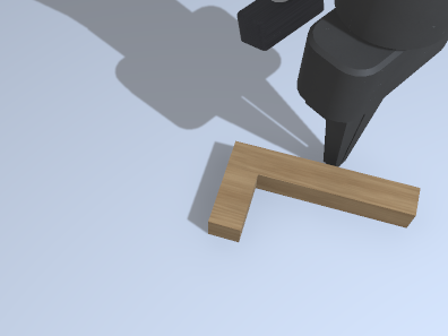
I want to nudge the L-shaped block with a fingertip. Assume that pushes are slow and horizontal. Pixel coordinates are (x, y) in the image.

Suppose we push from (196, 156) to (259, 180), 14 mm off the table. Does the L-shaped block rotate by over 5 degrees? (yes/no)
no
